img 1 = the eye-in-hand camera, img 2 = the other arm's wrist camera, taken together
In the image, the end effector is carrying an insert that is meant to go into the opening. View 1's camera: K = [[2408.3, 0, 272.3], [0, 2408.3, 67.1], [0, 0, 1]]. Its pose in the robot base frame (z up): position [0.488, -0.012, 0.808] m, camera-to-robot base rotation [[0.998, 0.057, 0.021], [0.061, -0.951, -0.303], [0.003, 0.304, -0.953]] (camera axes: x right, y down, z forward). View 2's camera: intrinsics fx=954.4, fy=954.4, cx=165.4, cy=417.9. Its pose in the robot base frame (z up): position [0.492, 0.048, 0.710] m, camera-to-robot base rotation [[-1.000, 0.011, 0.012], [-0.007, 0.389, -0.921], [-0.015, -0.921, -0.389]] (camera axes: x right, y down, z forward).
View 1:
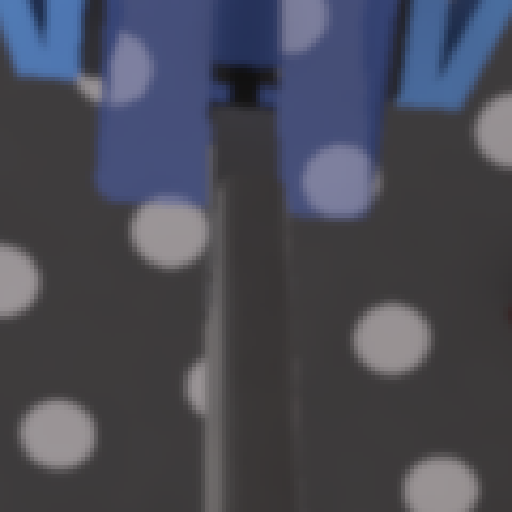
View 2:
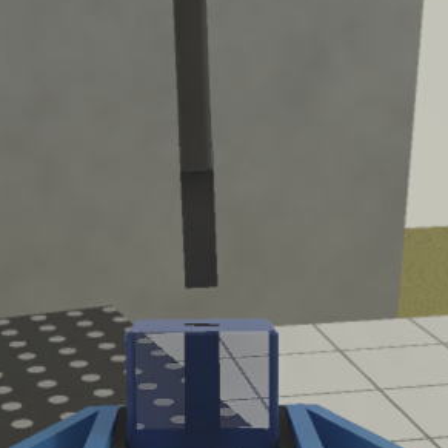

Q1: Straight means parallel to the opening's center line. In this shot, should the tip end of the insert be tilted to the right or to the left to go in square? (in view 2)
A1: It should be tilted to the left.
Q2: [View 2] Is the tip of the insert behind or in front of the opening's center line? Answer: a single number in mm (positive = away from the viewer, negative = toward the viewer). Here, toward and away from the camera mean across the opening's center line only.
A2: 0.1
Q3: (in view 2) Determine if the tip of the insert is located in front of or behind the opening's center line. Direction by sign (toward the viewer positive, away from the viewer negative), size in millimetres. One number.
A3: -0.1
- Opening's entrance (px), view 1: [243, 94]
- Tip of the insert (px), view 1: [241, 134]
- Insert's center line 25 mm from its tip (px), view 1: [248, 415]
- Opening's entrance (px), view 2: [201, 324]
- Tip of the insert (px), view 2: [201, 287]
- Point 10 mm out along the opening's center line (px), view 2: [200, 234]
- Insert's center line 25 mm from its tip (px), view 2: [192, 52]
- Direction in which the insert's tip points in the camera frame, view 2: [0.05, 0.98, 0.18]
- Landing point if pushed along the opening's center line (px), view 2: [201, 324]
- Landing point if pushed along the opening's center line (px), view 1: [243, 96]
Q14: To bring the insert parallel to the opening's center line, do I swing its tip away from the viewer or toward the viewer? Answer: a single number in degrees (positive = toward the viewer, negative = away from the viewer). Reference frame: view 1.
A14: 0
